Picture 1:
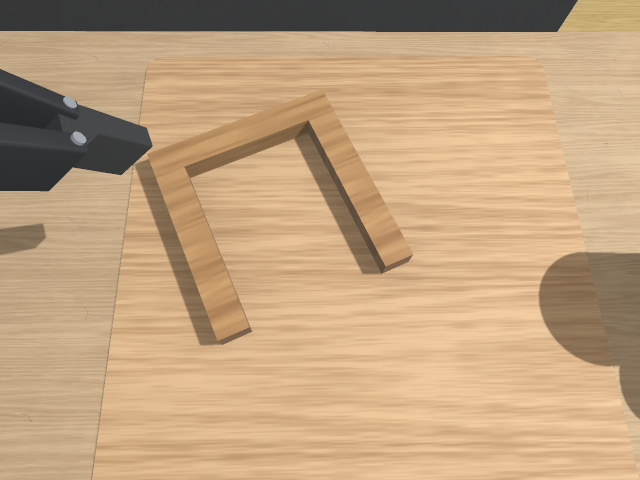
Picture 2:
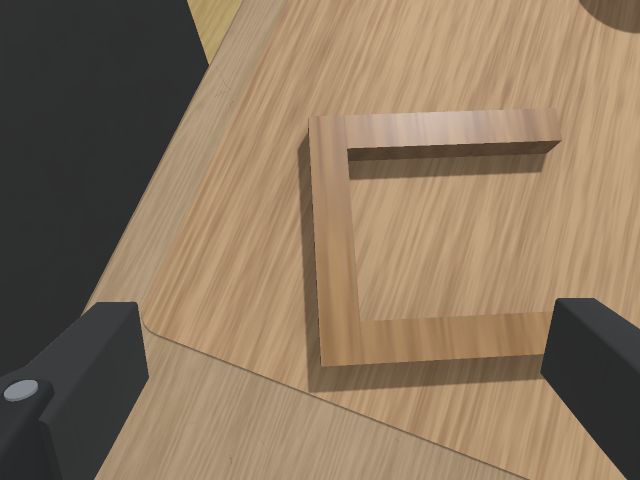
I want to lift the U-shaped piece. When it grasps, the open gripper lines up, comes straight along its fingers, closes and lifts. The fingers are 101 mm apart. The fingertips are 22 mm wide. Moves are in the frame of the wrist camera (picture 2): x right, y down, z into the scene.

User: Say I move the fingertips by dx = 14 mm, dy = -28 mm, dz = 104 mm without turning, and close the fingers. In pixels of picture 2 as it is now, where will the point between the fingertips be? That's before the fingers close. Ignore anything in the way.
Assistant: (362, 232)

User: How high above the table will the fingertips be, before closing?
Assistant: 12 mm

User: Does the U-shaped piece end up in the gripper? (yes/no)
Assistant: yes
